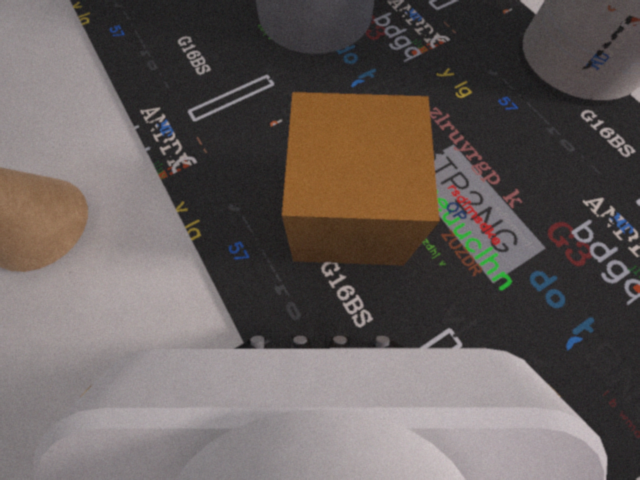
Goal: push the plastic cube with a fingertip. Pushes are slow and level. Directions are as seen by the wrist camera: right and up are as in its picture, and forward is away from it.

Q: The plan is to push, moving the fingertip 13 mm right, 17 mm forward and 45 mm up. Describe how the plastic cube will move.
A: It slides along with almost no turn.
